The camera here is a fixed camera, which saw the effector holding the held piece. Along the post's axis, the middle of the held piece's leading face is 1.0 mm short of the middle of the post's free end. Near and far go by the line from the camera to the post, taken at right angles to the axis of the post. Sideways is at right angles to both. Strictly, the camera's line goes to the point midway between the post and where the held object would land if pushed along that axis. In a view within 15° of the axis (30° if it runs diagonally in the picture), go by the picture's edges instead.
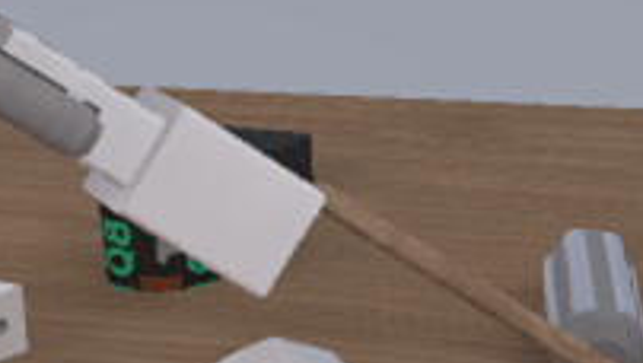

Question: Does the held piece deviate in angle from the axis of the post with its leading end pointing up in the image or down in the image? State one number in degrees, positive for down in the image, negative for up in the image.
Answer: +1

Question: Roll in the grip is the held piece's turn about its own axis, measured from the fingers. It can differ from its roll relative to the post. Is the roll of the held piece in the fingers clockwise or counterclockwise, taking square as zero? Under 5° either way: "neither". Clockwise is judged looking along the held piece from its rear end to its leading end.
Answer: counterclockwise

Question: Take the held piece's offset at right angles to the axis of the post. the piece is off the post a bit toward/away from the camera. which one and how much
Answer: away, 2.5 mm

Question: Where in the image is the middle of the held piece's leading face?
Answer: (272,234)

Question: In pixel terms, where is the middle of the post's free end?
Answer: (316,193)

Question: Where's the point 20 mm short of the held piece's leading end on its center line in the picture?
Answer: (136,150)

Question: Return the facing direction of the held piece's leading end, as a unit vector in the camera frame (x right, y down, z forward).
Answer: [0.80, 0.45, 0.41]

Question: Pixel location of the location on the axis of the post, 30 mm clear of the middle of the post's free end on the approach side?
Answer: (108,64)

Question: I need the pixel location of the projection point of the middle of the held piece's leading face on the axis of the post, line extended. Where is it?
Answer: (309,189)

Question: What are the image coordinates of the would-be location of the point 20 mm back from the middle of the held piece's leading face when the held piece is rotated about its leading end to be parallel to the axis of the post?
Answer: (135,152)

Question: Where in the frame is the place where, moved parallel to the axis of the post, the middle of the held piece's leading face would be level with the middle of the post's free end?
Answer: (278,238)

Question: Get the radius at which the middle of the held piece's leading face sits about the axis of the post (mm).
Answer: 7.3 mm
